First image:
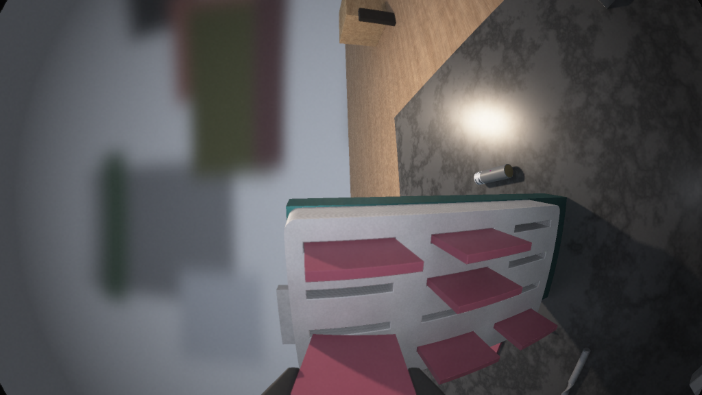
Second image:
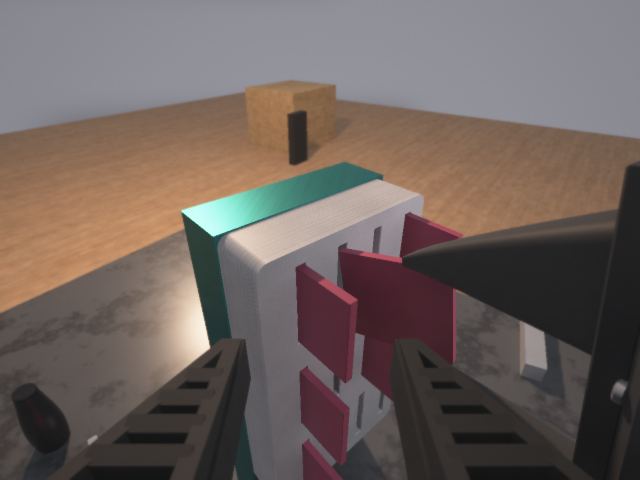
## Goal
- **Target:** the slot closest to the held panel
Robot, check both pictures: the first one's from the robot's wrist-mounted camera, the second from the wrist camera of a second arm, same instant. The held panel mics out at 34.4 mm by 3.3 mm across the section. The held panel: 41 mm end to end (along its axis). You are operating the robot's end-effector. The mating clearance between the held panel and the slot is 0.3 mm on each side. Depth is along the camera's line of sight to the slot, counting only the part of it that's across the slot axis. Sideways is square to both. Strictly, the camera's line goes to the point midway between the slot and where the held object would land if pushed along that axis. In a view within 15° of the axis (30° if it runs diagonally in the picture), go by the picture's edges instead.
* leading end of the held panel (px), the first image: [354, 338]
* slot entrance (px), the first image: [351, 330]
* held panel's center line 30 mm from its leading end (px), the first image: [353, 380]
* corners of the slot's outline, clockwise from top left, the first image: [309, 330], [390, 321], [390, 328], [310, 337]
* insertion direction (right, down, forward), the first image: [-0.19, -0.13, 0.97]
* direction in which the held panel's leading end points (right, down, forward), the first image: [0.01, 0.07, 1.00]
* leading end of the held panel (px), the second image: [345, 290]
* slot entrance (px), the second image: [341, 283]
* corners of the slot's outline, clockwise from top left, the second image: [338, 246], [346, 243], [343, 315], [336, 319]
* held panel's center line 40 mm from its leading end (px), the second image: [451, 317]
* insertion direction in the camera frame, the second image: [-0.66, -0.38, 0.64]
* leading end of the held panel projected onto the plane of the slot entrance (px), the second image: [338, 285]
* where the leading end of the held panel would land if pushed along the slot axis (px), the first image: [352, 332]
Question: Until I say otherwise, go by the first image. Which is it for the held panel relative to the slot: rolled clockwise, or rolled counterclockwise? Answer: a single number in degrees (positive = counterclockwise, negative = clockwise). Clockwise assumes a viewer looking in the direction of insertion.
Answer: -1
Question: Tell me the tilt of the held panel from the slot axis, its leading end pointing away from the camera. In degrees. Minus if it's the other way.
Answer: 14
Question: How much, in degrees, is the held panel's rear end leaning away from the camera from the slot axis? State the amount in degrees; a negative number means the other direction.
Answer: -14
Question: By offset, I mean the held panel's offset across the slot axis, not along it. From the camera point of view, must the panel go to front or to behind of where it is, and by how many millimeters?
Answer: To front, 1.4 mm
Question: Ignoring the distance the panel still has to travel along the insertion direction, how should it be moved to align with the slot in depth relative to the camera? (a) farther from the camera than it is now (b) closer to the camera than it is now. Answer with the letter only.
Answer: b
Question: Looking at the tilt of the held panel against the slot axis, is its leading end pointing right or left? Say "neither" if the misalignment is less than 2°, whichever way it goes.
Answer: right
